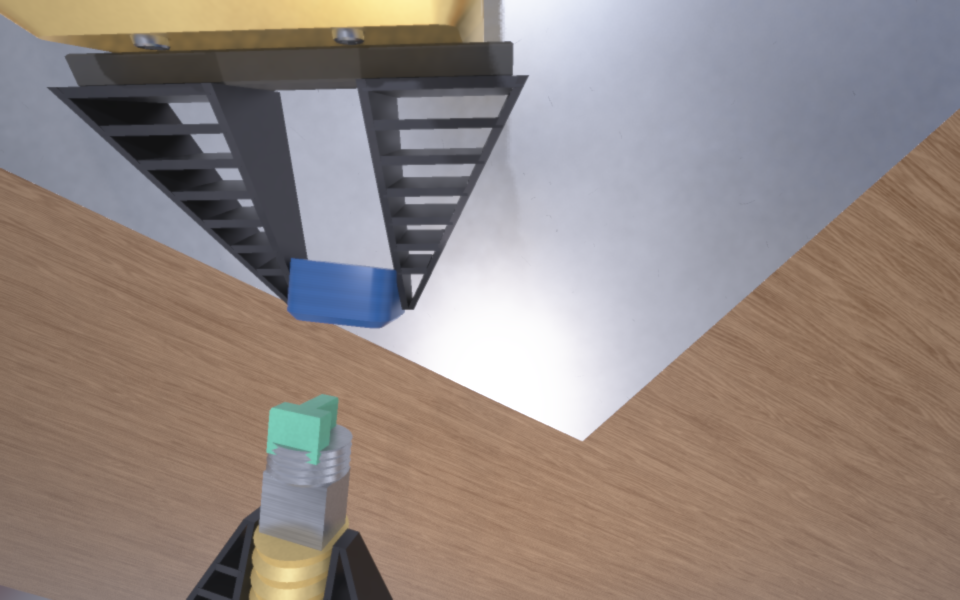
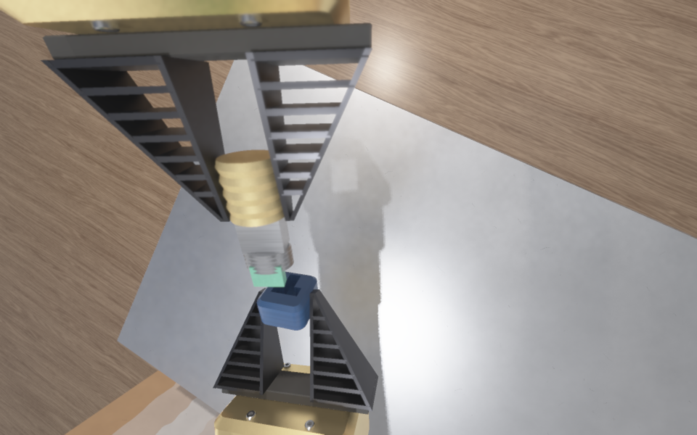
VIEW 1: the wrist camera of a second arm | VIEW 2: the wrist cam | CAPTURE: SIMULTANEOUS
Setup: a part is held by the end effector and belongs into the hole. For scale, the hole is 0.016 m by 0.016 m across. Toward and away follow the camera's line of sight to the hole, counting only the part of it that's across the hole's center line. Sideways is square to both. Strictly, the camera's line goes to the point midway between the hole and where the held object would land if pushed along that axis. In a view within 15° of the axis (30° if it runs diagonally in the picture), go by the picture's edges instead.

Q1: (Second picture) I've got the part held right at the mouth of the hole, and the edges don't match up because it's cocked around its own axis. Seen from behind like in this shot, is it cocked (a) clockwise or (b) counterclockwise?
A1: b
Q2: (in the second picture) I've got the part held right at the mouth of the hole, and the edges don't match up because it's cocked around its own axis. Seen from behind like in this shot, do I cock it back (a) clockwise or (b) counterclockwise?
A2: a
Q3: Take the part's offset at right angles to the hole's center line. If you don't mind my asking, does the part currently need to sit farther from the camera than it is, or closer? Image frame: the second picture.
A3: farther
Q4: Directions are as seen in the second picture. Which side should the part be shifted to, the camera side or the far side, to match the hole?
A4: The far side, 16.0 mm.
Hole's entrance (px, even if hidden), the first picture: [355, 317]
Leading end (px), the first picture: [314, 403]
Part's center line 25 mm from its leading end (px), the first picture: [306, 494]
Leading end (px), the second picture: [273, 276]
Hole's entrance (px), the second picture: [289, 284]
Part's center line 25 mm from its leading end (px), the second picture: [264, 232]
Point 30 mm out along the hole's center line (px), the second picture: [282, 241]
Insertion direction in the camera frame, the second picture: [0.03, 0.88, 0.47]
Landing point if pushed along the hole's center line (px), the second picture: [280, 307]
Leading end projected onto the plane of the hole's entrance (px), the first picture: [320, 324]
